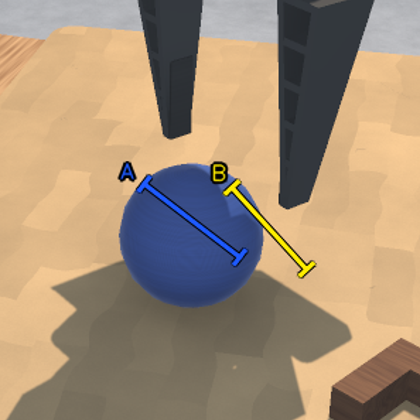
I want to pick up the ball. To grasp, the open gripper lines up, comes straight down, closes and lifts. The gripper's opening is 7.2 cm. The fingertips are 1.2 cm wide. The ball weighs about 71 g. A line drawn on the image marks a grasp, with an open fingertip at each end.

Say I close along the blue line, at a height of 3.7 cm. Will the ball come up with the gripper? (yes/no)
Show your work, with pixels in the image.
Open fingertips: (144, 184) and (239, 257)
Way in: clear.
The fingers overlap it by 2.4 cm from their tips.
Width at the pads: 5.8 cm
Once gripped, the pads press on it about 10° from head-on.
Weight: about 71 g
Center of mass: (191, 235), 0.1 cm horizontally from the middle of where it's gripped
The pads can hold that.
Answer: yes
